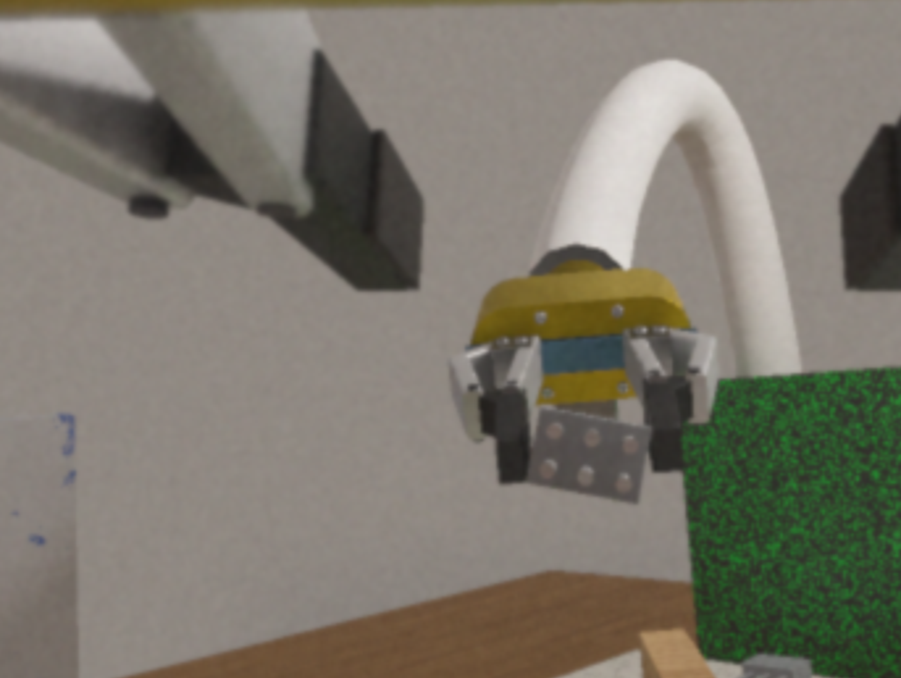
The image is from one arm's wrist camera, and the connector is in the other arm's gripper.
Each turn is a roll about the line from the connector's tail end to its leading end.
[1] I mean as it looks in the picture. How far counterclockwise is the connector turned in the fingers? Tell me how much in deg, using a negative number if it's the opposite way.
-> -15

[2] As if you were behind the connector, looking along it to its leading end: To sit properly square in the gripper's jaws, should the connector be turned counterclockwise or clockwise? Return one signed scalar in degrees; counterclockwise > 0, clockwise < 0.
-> -15

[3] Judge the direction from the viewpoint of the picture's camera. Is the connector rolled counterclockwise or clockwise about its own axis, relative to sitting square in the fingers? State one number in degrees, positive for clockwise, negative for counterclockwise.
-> +15

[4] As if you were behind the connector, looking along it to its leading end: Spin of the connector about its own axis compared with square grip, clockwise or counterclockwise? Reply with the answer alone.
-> counterclockwise
